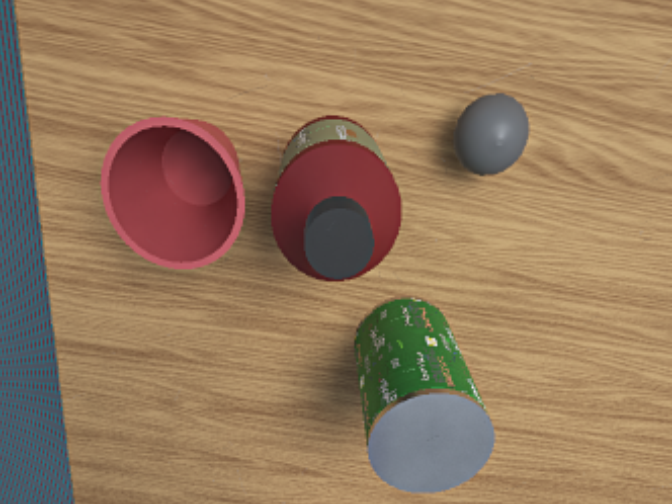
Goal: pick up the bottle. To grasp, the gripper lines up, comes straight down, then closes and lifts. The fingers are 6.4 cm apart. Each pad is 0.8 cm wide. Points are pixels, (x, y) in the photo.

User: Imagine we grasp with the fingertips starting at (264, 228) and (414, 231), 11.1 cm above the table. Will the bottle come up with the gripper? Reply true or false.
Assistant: true
